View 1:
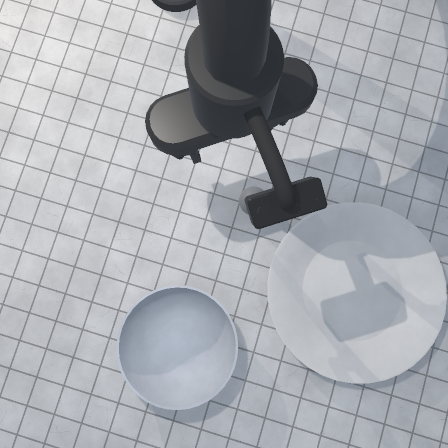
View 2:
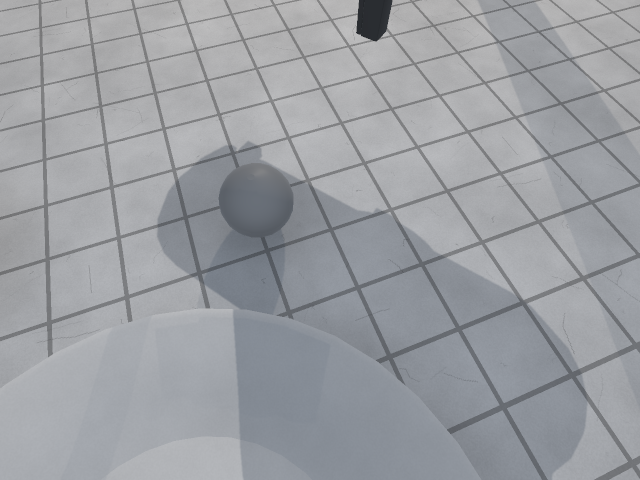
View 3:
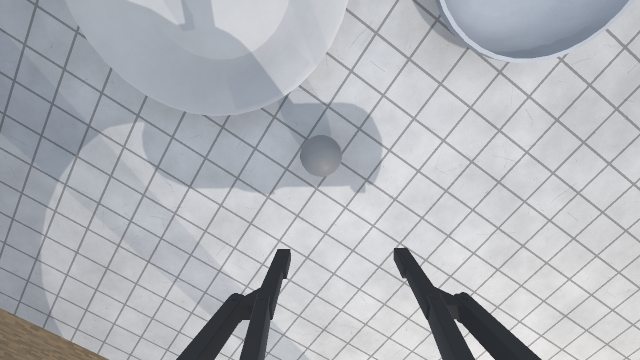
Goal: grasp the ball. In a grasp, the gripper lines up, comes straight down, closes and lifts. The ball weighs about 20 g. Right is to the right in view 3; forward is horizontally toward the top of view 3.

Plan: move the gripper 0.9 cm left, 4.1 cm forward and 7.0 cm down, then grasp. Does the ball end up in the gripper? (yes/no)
yes
